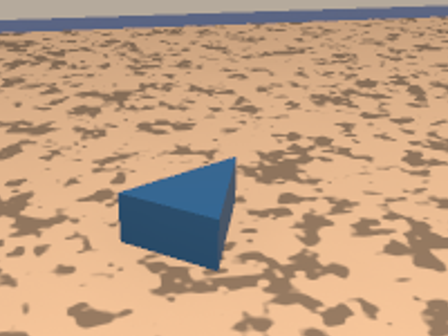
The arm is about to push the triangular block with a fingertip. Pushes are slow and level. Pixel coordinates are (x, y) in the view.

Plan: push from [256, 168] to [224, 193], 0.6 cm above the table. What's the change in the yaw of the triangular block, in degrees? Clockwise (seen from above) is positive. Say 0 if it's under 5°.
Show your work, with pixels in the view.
In the view, it goes mostly left.
The center of mass is at [192, 211]. Projected to the push's height, it's at [192, 218].
The push's line passes through the center of mass.
Pushing left, through the center of mass, slides it with almost no turn.
Answer: 0
